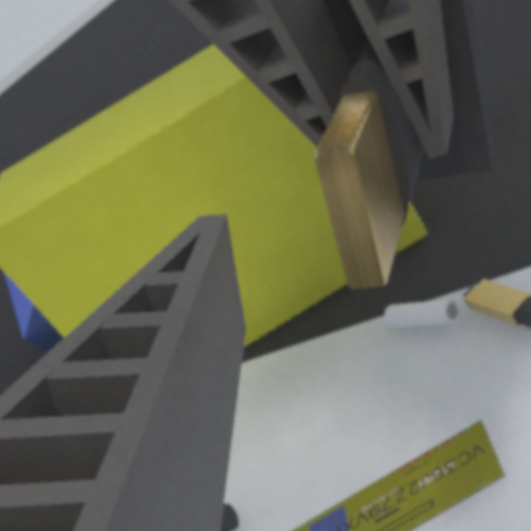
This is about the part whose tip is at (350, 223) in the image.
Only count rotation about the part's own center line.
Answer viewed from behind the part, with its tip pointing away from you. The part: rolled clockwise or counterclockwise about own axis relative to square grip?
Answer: Counterclockwise
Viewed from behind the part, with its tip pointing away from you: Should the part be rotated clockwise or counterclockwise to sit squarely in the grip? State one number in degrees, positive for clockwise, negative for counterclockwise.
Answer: +12
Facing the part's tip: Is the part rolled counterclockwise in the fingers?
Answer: No
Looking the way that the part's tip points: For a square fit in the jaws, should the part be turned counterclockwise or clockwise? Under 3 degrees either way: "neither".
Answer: Clockwise
